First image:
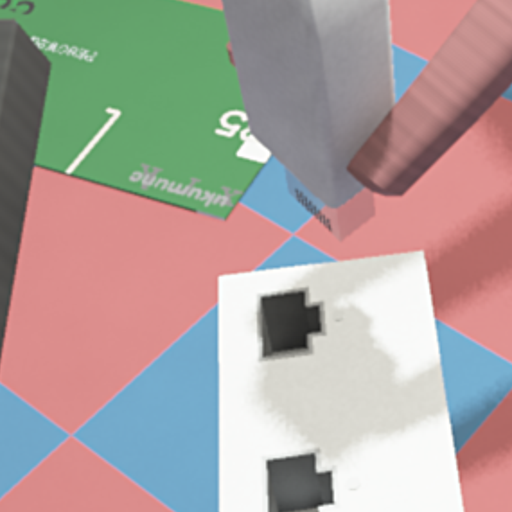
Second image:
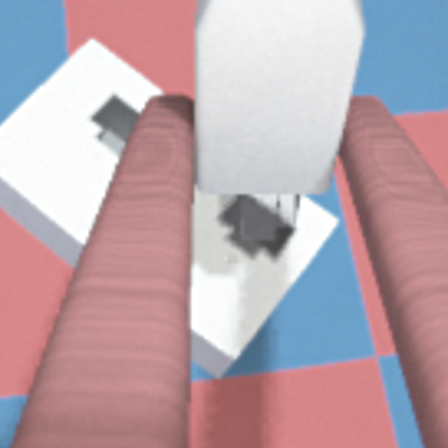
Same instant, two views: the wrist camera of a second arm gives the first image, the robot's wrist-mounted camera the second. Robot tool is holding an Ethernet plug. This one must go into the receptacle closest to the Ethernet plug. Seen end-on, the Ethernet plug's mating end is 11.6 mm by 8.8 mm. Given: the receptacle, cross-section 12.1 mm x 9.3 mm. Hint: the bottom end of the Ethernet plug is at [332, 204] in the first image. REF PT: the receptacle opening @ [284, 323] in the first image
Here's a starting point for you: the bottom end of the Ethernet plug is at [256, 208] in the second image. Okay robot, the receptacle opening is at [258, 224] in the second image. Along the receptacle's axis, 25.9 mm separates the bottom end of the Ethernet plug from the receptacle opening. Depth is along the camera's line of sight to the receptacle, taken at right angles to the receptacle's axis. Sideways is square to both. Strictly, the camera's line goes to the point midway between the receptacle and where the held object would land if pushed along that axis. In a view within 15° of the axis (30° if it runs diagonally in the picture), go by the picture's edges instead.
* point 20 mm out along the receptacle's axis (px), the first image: [267, 239]
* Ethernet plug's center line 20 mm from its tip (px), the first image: [320, 124]
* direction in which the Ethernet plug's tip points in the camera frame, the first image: [-0.04, 0.59, 0.80]
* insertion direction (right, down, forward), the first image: [0.00, 0.73, 0.68]
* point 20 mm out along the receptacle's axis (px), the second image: [284, 179]
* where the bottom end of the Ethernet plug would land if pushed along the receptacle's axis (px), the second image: [226, 263]
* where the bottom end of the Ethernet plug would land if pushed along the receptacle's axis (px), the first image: [347, 315]

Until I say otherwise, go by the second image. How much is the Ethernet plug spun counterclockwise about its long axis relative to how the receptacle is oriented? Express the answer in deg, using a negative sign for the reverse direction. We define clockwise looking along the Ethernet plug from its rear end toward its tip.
35.6

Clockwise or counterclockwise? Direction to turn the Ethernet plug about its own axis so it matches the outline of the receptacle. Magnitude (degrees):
35.6° clockwise

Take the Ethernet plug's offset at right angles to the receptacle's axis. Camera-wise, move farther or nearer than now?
Farther

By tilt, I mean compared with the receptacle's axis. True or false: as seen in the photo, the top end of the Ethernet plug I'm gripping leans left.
True

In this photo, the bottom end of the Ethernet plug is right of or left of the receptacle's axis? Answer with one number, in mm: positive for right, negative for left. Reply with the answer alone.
-1.5

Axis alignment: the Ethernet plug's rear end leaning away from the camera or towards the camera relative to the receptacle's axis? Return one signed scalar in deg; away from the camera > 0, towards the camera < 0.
1.2
